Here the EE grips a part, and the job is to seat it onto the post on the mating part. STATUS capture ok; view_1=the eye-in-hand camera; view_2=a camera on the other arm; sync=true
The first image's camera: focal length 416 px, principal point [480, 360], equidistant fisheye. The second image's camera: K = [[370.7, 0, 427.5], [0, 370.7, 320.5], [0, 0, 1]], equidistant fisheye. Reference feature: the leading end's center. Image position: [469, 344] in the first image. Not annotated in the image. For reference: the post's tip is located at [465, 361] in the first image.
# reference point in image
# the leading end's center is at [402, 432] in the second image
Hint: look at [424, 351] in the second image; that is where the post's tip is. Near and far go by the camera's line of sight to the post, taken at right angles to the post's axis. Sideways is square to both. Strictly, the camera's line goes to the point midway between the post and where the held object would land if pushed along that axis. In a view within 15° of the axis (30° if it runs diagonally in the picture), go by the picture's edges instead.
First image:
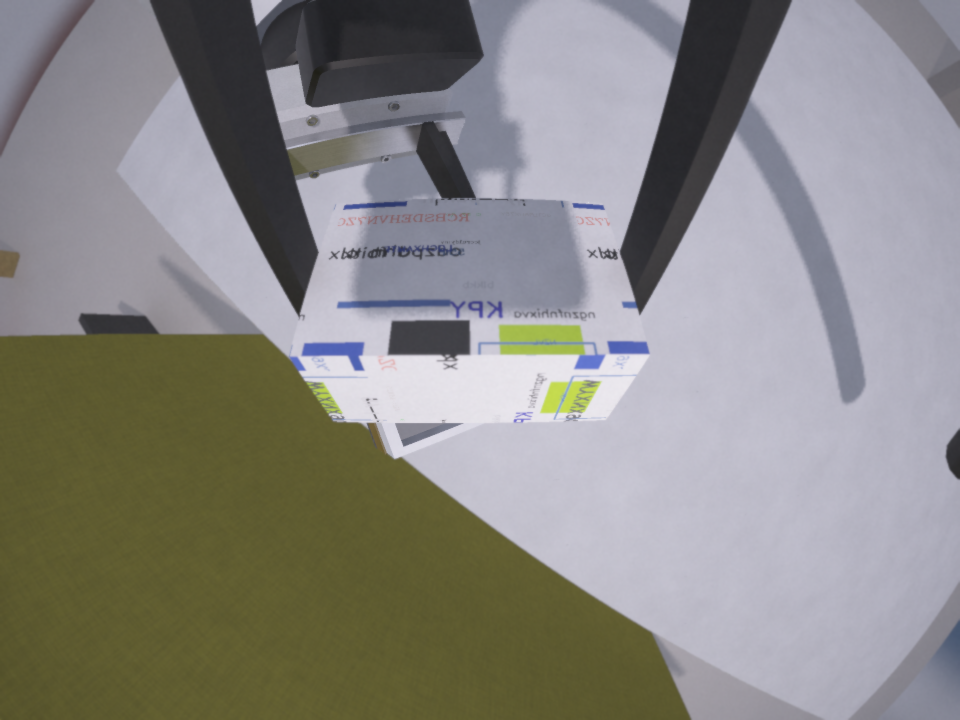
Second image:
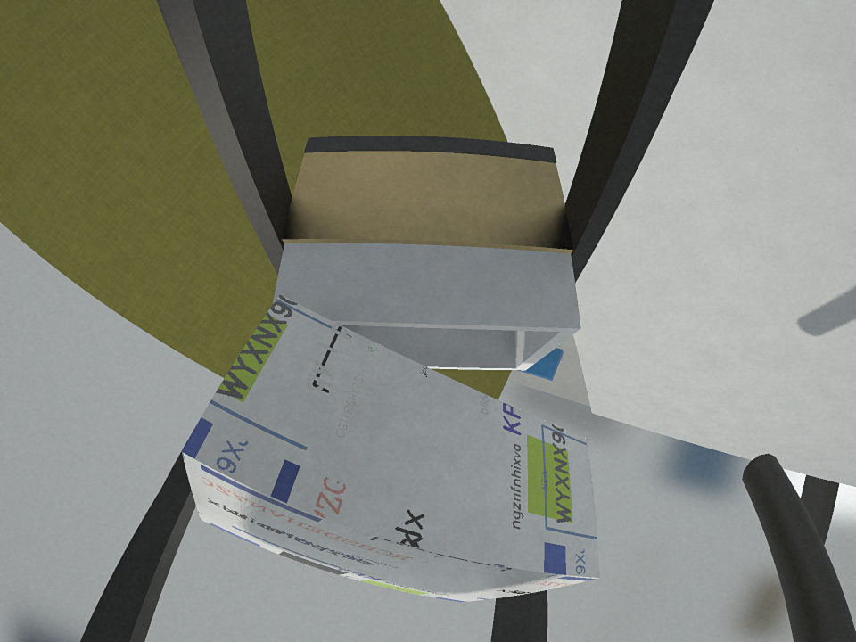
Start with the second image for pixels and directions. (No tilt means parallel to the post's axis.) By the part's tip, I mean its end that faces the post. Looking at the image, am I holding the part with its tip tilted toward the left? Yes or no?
No

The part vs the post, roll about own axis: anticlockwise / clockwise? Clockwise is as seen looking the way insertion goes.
clockwise

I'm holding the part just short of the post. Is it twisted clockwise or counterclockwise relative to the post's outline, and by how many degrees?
Clockwise, 24 degrees.

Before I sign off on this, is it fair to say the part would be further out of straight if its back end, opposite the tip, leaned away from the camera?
No

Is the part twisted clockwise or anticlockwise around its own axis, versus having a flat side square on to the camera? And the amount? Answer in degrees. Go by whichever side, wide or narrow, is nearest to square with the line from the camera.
19° clockwise

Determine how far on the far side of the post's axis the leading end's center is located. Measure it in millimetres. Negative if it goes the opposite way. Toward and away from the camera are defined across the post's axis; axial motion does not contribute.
-3.6
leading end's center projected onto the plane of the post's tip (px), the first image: [448, 353]

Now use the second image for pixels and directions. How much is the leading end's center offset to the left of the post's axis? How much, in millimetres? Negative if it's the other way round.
4.1

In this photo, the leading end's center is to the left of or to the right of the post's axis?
left

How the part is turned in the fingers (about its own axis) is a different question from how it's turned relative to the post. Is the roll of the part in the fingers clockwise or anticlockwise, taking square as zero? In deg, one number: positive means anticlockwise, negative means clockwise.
0
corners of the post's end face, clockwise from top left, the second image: [270, 318], [580, 328], [525, 370], [318, 364]
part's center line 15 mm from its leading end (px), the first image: [469, 305]
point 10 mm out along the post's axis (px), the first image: [478, 357]
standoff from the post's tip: 17.9 mm
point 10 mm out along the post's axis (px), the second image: [423, 396]
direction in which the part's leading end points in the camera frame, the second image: [0.14, -0.64, 0.76]
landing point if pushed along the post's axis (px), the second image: [405, 345]
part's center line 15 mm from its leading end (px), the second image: [387, 501]

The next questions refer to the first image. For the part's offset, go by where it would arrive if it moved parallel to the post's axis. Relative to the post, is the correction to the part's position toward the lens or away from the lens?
Away from the lens

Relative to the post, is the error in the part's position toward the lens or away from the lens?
Toward the lens
